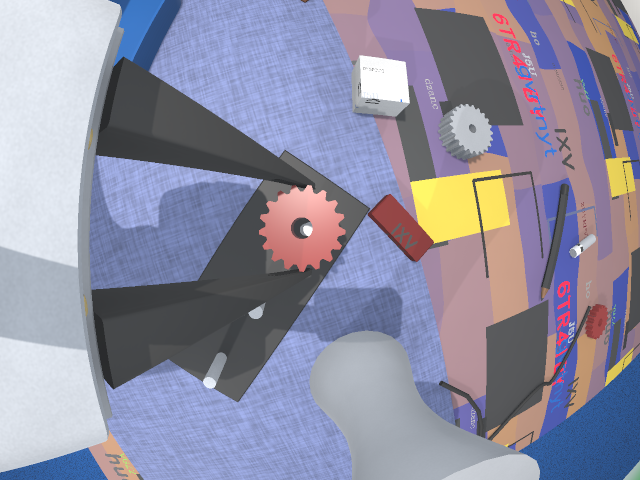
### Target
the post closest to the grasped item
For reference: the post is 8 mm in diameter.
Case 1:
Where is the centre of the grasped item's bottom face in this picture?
[303, 228]
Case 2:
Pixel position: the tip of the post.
[310, 229]
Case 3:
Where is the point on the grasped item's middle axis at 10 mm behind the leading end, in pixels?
[301, 228]
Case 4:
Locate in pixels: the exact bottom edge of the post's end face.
[310, 236]
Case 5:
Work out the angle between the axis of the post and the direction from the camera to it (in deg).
5
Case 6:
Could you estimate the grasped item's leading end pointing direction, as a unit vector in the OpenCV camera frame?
[0.03, -0.03, 1.00]
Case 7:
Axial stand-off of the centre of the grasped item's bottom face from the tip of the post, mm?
Unclear from nearly end-on: probably 5 to 22 mm. A side view would help.
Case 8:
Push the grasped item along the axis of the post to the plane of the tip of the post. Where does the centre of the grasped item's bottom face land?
[302, 228]
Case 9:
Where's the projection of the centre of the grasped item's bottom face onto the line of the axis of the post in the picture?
[312, 229]
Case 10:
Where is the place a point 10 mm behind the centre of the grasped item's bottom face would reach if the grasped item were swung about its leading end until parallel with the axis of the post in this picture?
[304, 228]
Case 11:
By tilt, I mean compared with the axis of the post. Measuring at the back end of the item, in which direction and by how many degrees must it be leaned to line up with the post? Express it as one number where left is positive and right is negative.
-8°
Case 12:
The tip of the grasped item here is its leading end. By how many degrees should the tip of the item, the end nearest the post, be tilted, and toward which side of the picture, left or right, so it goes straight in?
8° to the left
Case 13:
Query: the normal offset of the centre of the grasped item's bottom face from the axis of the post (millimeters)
4
